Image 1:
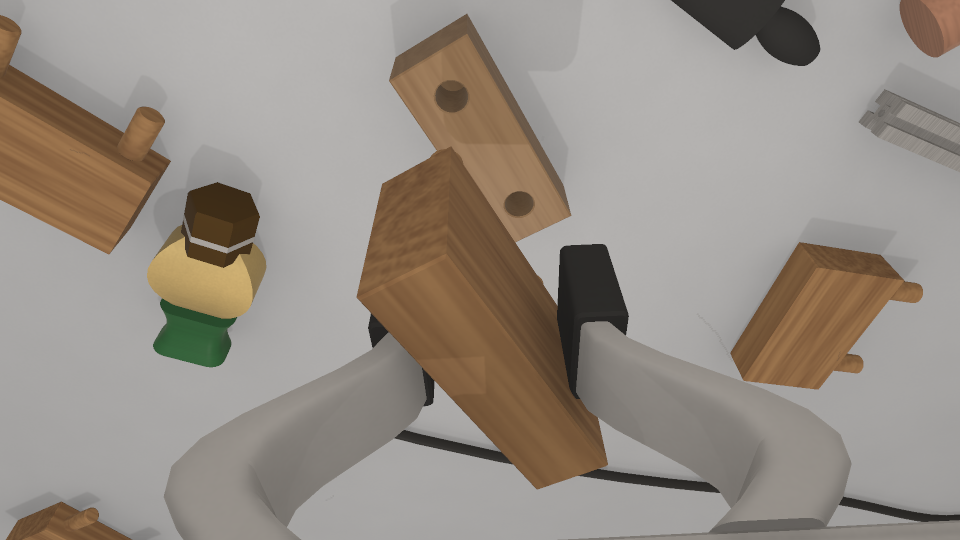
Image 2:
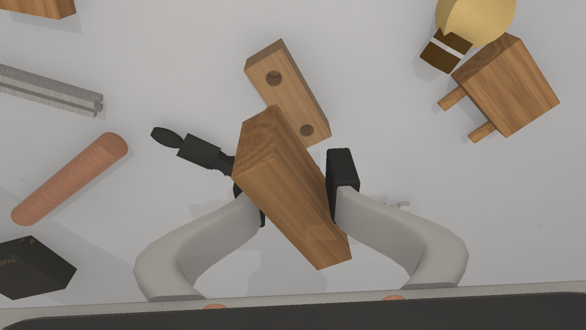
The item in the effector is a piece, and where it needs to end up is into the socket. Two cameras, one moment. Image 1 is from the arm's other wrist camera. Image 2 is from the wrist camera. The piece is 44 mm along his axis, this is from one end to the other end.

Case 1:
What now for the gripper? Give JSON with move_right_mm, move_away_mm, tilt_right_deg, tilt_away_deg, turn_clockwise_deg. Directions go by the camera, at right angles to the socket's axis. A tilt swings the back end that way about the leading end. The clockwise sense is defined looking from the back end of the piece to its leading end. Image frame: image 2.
{"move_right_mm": -0.4, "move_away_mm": 0.0, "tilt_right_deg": 0, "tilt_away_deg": 0, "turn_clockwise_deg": 0}
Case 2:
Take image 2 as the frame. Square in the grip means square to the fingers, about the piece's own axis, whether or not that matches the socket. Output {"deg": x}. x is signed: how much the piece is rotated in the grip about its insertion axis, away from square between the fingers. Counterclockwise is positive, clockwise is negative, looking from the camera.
{"deg": 27.5}
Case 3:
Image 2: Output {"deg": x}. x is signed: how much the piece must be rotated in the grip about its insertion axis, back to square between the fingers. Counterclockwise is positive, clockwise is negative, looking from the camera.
{"deg": -27.5}
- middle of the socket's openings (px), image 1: (487, 154)
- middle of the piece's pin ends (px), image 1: (489, 228)
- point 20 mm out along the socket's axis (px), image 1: (490, 195)
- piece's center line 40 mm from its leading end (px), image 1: (498, 373)
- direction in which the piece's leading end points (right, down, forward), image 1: [-0.03, -0.61, 0.79]
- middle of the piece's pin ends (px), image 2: (294, 142)
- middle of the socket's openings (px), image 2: (291, 106)
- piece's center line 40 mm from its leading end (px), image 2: (299, 214)
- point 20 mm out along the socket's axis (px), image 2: (292, 126)
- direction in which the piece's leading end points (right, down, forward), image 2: [-0.03, -0.61, 0.79]
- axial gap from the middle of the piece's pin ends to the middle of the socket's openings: 33 mm
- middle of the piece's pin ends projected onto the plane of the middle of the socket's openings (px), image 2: (292, 106)
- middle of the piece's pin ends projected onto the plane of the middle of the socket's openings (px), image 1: (485, 154)
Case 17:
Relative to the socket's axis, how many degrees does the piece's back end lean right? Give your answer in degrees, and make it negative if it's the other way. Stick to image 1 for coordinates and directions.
0.1
